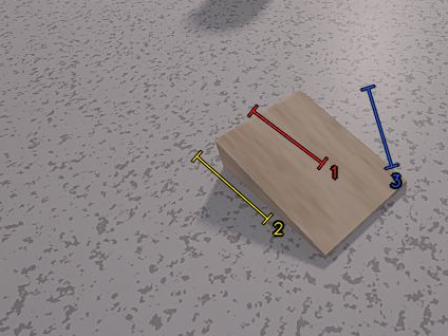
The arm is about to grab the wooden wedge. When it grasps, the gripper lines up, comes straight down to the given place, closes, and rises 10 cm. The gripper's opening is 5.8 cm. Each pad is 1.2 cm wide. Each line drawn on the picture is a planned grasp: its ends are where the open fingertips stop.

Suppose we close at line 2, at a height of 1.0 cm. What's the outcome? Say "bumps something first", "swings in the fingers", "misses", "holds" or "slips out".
misses
